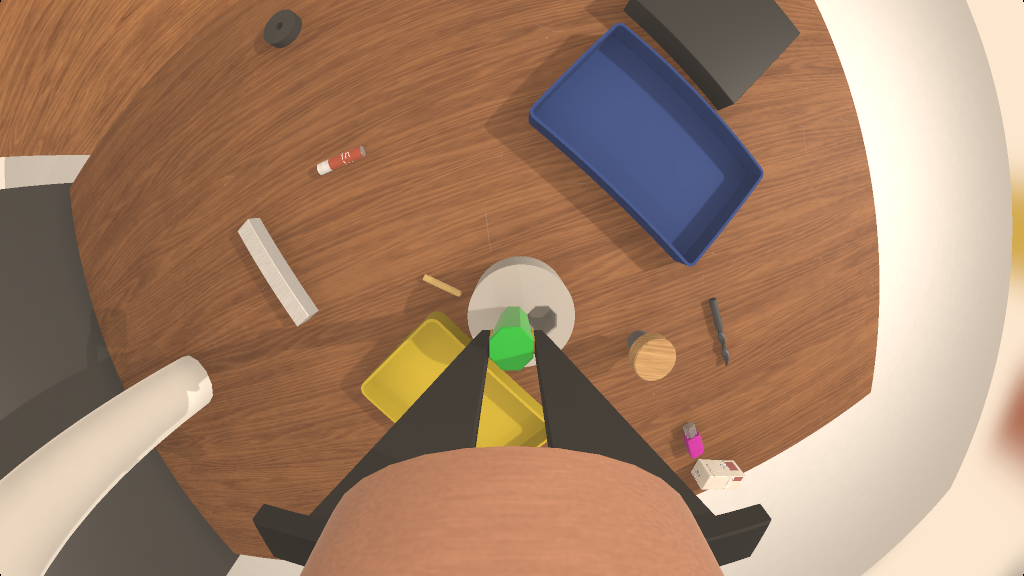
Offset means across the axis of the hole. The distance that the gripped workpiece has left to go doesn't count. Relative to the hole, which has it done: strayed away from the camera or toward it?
toward

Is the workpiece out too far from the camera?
No

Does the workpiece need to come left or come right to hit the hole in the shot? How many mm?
Right, 19.3 mm

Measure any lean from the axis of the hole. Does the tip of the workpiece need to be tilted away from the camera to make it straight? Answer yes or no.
no

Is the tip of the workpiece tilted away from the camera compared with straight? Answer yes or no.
yes
